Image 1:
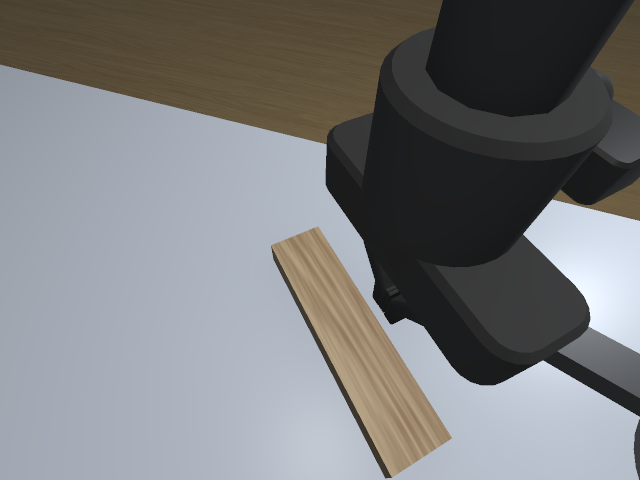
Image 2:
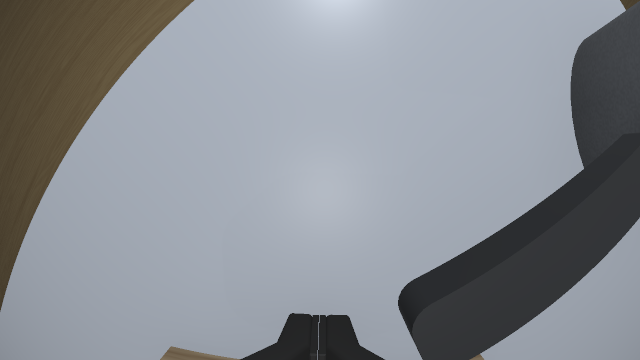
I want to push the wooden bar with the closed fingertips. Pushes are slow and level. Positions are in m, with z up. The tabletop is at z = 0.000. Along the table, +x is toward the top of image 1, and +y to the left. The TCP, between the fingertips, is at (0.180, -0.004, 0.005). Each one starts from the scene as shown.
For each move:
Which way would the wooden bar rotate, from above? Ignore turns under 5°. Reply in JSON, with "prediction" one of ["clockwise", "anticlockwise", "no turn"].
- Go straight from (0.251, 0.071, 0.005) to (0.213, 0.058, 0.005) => {"prediction": "no turn"}
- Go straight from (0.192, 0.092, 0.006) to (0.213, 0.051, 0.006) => {"prediction": "clockwise"}
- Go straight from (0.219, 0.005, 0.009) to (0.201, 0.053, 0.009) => {"prediction": "anticlockwise"}
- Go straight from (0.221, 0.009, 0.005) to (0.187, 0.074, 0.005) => {"prediction": "anticlockwise"}
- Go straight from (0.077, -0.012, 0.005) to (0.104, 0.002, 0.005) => {"prediction": "no turn"}
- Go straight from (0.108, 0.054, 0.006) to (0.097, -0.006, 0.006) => {"prediction": "anticlockwise"}
